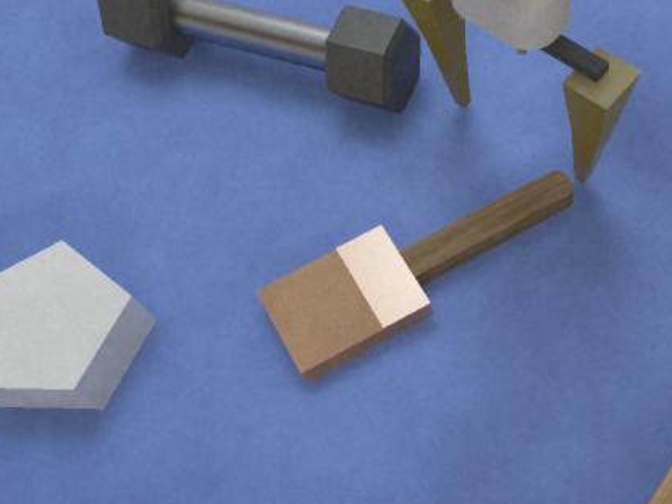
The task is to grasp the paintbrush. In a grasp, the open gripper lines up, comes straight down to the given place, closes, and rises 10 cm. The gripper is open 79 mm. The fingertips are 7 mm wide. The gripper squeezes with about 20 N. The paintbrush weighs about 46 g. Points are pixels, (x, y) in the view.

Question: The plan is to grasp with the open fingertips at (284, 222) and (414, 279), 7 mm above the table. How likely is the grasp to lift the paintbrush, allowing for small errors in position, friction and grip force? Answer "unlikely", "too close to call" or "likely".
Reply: unlikely
